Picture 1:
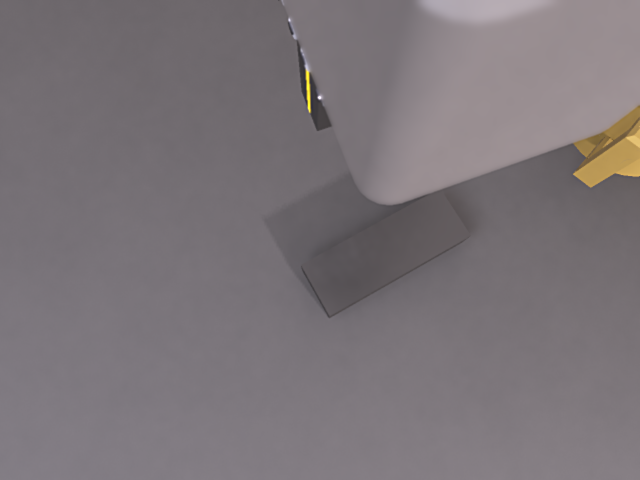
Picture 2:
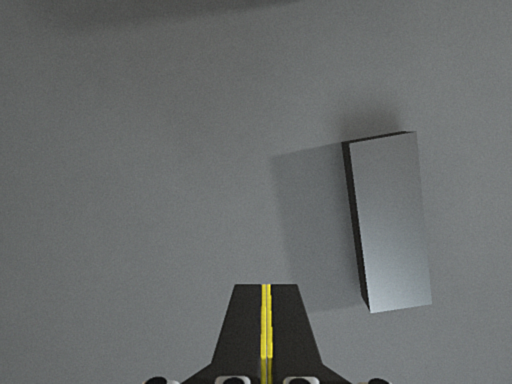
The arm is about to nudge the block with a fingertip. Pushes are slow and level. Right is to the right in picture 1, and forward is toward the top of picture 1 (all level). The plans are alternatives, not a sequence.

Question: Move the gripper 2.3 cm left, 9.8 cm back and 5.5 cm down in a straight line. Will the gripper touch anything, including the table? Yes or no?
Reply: No

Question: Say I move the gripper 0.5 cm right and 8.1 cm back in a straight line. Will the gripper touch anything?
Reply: No.

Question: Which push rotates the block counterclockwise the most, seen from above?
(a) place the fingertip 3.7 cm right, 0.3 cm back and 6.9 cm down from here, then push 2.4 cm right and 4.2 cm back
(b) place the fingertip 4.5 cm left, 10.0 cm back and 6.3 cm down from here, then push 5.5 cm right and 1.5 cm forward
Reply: (b)

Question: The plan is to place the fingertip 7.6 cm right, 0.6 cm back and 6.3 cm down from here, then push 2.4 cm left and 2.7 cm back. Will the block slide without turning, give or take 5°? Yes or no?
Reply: Yes

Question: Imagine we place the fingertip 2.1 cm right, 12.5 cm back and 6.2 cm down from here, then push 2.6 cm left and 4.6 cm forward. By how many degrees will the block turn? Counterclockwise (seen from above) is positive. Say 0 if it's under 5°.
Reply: -22

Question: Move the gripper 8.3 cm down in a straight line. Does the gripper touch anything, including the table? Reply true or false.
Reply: true

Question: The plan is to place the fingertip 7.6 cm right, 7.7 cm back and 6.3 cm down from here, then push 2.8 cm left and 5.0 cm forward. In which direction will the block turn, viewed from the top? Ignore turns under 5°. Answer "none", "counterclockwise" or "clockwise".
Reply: counterclockwise

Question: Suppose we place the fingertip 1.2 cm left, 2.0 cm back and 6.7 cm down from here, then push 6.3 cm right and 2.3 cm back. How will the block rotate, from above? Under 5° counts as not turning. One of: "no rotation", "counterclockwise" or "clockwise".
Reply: clockwise

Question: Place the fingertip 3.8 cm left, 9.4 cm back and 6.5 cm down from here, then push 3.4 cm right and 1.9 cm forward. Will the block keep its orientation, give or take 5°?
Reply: Yes.

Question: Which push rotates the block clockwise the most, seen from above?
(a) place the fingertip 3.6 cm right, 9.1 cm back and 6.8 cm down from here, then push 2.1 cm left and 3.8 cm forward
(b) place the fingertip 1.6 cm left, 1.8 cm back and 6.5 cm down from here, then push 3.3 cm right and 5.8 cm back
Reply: (a)

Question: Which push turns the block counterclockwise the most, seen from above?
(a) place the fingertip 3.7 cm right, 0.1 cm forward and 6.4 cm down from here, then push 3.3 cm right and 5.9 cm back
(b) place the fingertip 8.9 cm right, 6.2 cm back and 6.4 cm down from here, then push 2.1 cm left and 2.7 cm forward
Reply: (b)
